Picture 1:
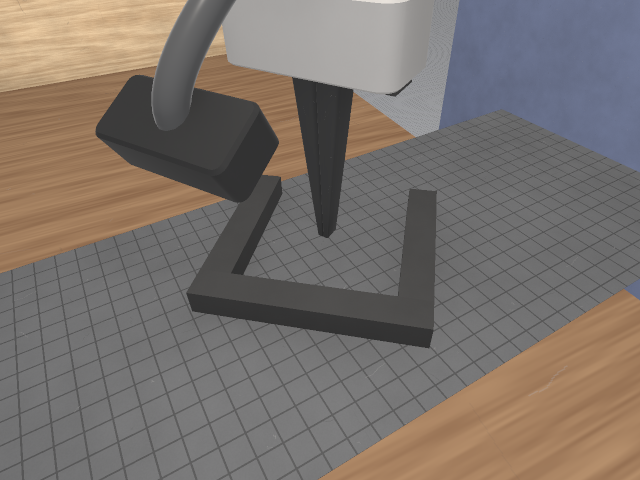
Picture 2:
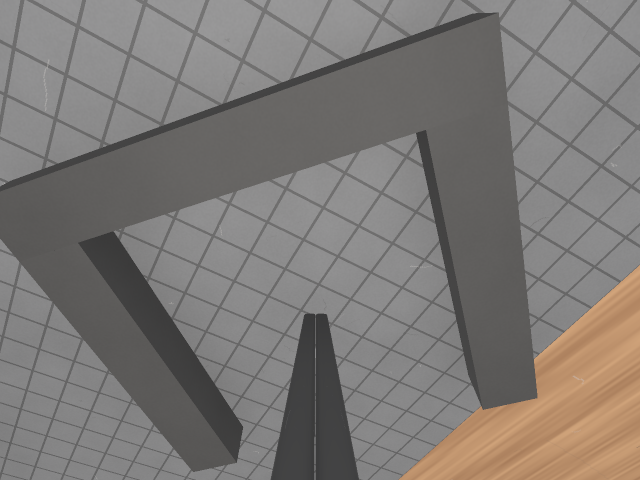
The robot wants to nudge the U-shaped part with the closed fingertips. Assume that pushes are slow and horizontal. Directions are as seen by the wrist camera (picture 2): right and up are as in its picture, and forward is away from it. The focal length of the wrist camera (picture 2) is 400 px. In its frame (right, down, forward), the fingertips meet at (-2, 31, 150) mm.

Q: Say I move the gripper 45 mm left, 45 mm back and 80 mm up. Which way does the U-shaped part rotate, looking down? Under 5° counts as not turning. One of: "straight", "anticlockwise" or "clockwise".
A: straight

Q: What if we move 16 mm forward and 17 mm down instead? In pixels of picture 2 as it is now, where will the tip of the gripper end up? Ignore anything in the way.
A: (316, 356)
